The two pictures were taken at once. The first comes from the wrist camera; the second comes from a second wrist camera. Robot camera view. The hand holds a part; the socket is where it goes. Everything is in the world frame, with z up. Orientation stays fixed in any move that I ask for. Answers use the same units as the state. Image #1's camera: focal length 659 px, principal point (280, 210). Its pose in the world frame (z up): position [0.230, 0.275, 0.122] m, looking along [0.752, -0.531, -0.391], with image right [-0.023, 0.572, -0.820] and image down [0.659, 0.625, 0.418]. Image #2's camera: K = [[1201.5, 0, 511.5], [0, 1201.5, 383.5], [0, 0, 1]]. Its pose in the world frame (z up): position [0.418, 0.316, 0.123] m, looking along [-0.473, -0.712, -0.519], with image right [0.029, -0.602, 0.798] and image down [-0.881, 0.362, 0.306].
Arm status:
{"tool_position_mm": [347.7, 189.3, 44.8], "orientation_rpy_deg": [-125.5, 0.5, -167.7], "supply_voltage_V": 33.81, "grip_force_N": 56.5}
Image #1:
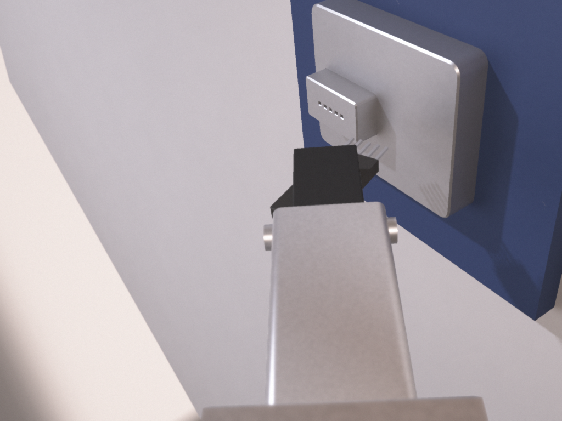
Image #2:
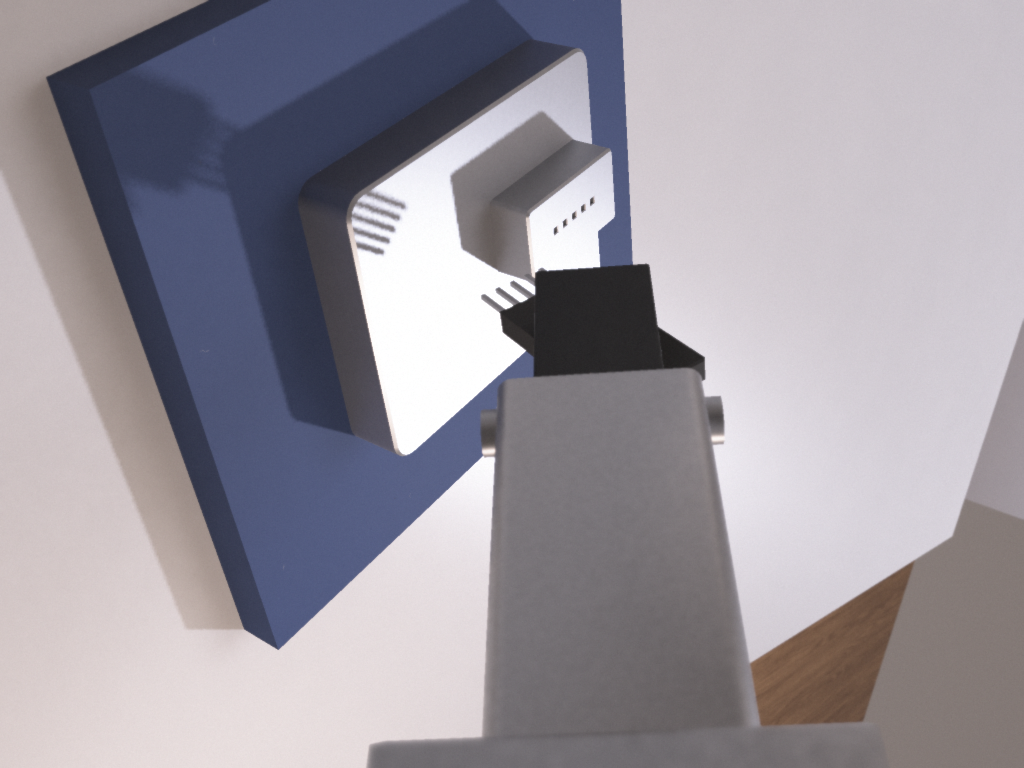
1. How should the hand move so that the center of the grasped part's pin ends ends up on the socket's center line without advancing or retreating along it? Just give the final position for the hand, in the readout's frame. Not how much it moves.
[351.9, 169.3, 44.8]

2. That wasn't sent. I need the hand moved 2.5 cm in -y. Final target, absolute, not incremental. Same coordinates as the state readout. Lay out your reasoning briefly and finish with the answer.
Now at [347.7, 189.3, 44.8]
Move by [0.0, -25.0, 0.0]
x: 347.7 + 0.0 = 347.7
y: 189.3 - 25.0 = 164.3
z: 44.8 + 0.0 = 44.8
Answer: [347.7, 164.3, 44.8]

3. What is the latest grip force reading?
56.5 N
